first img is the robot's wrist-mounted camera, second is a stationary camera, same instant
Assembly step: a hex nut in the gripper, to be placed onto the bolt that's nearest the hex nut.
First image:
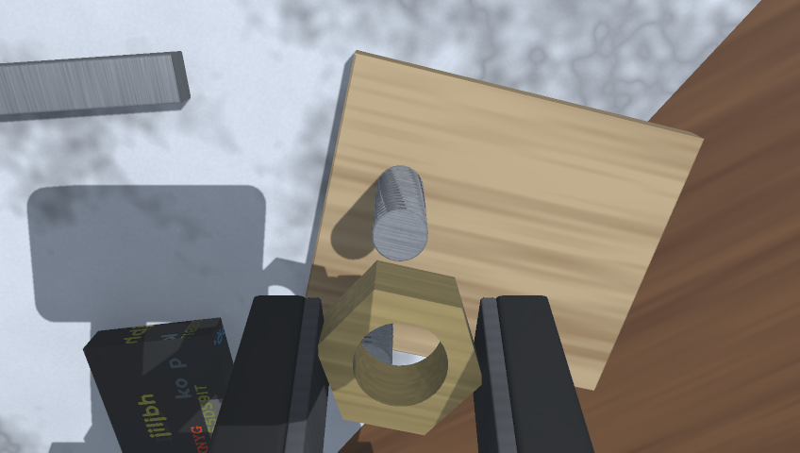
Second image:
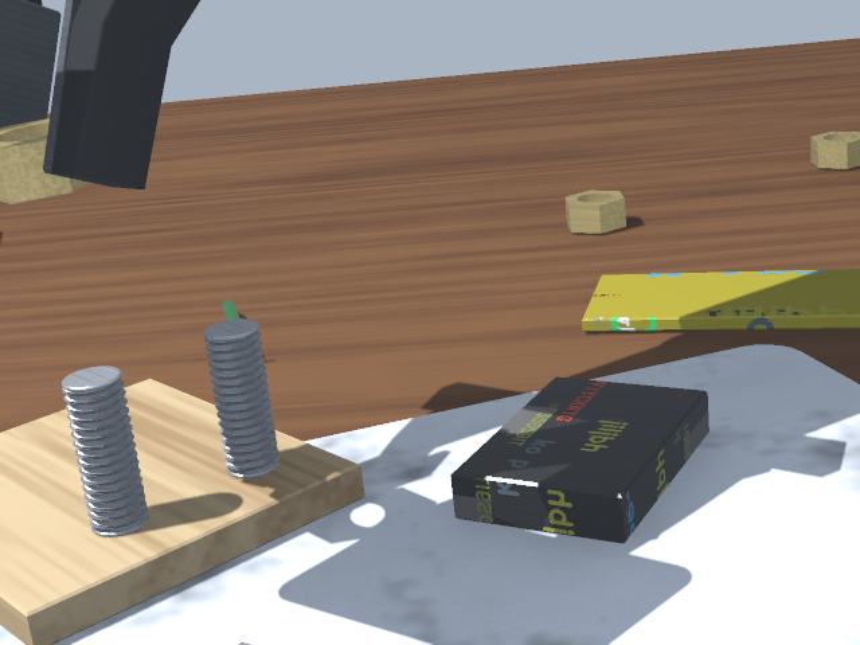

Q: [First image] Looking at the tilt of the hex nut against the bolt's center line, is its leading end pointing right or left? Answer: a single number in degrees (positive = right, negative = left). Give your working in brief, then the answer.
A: Leading end at (400, 328)
10 mm back along its center line: (400, 364)
If it were straight, that would be at (400, 369)
The difference has a component of 0.2 px right
At about 7.77 px/mm, that's 0.2 / 7.77 = 0.0 mm
Its back end leans asin(0.0 / 10) = 0° that way
So: 0

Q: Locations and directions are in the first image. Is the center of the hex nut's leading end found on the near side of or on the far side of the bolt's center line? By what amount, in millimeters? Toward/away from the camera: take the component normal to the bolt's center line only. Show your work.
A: The first image: leading end at (400, 328), bolt at (400, 236)
The second image: leading end at (44, 185), bolt at (91, 376)
Let g be the gap along the axis, d the offset away from the first image's camera, and s the offset to the right in the first image
s ≈ 0.1 mm
In the first image it looks 13.2 mm out along the axis: 0.39 g + 0.92 d = 13.2
In the second image it looks 36.2 mm out along the axis: 0.95 g + 0.2 d + 0.26 s = 36.2
Solving: g = 38.5 mm, d = -2.0 mm
So: 2.0 mm to the near side

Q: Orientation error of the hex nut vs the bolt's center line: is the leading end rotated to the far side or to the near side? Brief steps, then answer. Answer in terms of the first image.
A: If it were straight, the hex nut would be seen about 31° from end-on
It's seen about 28° from end-on
Its back end leans 31 - 28 = 3° to the near side, so its leading end points to the far side
So: far side
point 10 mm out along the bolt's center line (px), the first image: (399, 257)
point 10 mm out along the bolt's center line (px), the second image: (81, 328)
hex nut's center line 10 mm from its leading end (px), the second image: (30, 133)
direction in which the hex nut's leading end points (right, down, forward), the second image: [0.14, 0.92, 0.37]
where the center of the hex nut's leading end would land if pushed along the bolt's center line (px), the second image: (83, 379)
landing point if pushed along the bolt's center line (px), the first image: (400, 227)
